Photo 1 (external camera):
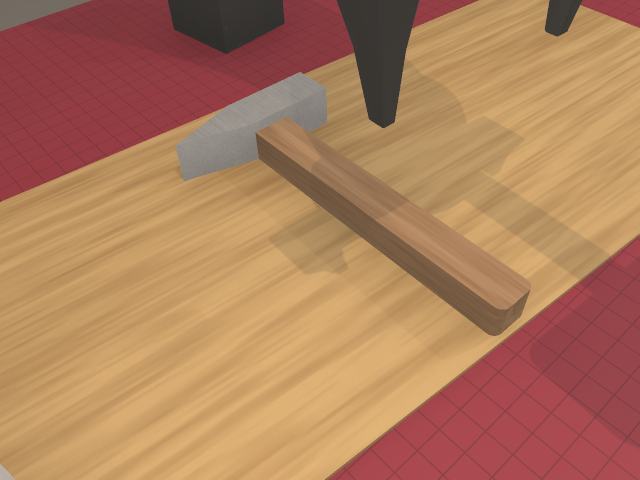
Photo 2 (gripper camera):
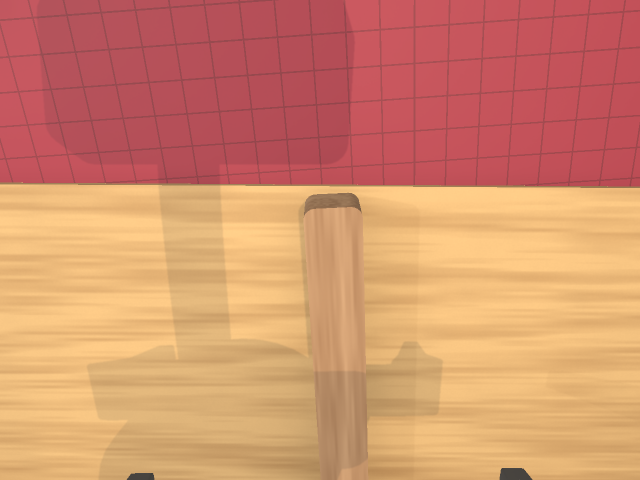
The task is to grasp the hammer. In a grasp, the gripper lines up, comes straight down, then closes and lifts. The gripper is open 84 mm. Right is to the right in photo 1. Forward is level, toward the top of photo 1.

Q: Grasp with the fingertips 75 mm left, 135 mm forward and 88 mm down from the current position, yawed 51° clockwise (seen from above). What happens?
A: It slips out as the fingers close.
